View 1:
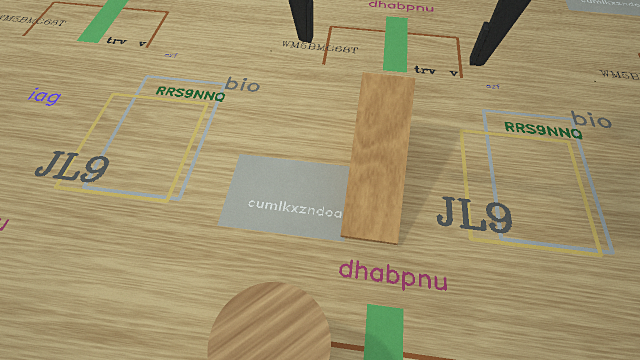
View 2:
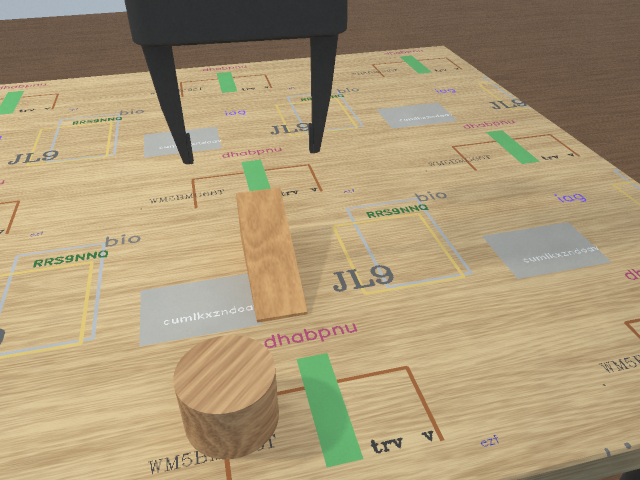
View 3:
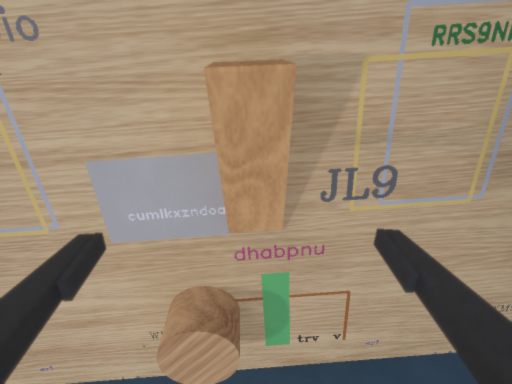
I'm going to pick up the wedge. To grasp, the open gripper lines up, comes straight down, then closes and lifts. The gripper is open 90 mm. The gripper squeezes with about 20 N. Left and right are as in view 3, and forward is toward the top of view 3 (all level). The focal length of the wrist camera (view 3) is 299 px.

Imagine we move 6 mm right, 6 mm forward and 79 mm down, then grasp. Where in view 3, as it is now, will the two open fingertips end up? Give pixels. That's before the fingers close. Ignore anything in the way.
[172, 148] and [331, 147]

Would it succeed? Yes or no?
Yes
